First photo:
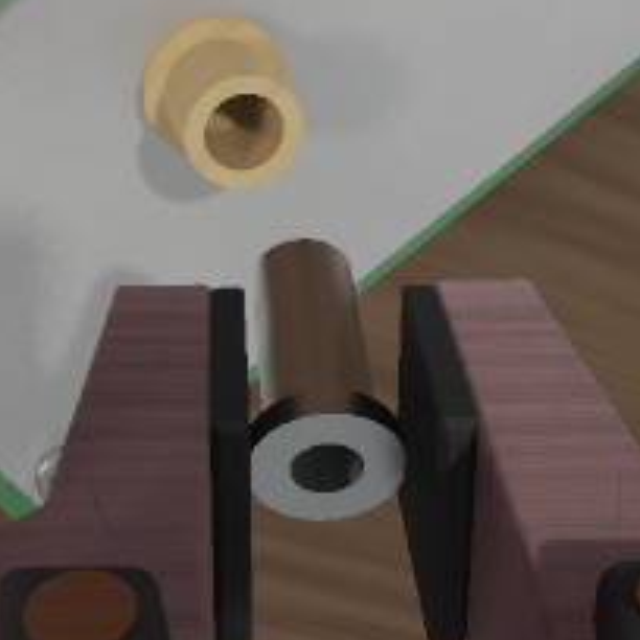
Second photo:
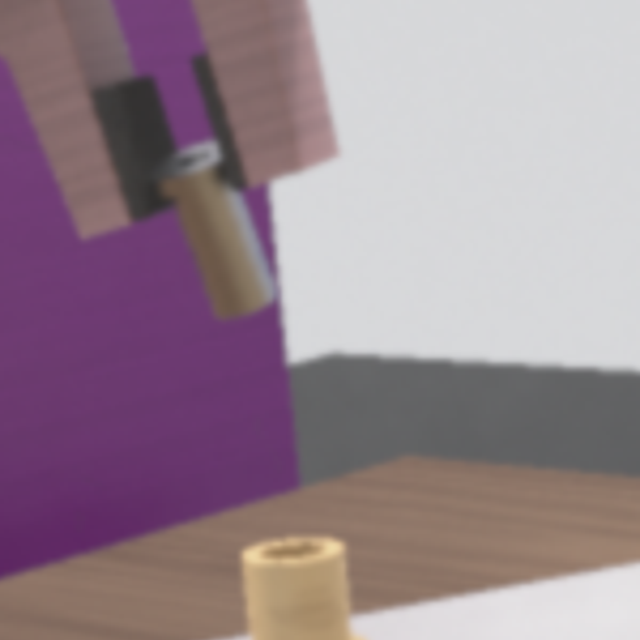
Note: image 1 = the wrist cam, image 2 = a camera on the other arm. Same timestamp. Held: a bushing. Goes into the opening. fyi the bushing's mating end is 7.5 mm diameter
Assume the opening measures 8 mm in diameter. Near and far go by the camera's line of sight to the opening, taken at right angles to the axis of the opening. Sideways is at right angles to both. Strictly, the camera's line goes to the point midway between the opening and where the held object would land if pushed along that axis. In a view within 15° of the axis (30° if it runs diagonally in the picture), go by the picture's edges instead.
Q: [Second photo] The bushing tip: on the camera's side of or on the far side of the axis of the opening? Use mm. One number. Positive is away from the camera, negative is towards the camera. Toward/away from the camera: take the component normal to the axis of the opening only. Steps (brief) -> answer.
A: The second photo: tip at (245, 303), opening at (292, 551)
The first photo: tip at (301, 277), opening at (244, 132)
Let g be the gap along the axis, d the offset away from the second photo's camera, and s the offset to the right in the second photo
s ≈ -2.3 mm
In the second photo it looks 28.2 mm out along the axis: 0.97 g + 0.23 d = 28.2
In the first photo it looks 11.4 mm out along the axis: 0.43 g - 0.89 d + 0.16 s = 11.4
Solving: g = 28.9 mm, d = 0.7 mm
=> 0.7
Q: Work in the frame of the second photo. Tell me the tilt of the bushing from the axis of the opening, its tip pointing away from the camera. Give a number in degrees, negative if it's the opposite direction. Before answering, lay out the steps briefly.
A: If it were straight, the bushing would be seen about 82° from end-on
It's seen about 72° from end-on
Its tail end leans 82 - 72 = 10° towards the camera, so its tip points away from the camera
=> 10
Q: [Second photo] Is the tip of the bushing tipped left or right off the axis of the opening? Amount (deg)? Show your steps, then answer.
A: Tip at (245, 303)
10 mm back along its center line: (214, 222)
If it were straight, that would be at (236, 214)
The difference has a component of 22.5 px left
At about 9.02 px/mm, that's 22.5 / 9.02 = 2.5 mm
Its tail end leans asin(2.5 / 10) = 14° that way, so its tip points right
=> right, 14 degrees
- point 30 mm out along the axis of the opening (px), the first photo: (338, 280)
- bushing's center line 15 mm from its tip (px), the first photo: (322, 437)
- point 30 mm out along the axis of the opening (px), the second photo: (265, 291)
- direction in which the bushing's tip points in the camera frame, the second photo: [0.33, 0.85, 0.41]
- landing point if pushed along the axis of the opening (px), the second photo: (272, 551)
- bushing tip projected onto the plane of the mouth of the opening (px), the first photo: (219, 135)
